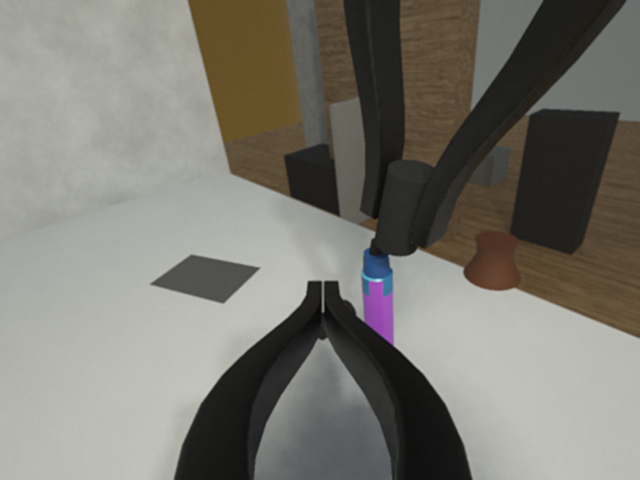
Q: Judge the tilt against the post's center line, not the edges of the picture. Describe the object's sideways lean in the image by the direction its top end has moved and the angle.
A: Right, 11°
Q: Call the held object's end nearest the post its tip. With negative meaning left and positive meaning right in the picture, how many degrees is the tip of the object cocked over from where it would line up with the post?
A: -11°
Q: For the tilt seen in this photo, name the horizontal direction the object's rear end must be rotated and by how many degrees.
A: Left, 11°
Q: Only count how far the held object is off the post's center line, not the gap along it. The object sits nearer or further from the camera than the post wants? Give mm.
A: Nearer, 10.3 mm.
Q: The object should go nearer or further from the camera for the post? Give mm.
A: Further, 10.3 mm.
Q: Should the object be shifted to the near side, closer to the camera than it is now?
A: No
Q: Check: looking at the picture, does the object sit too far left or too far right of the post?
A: Too far right
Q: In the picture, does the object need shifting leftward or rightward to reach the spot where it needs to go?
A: It needs shifting leftward.
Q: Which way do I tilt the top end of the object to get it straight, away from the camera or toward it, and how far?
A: Away from the camera, 8 degrees
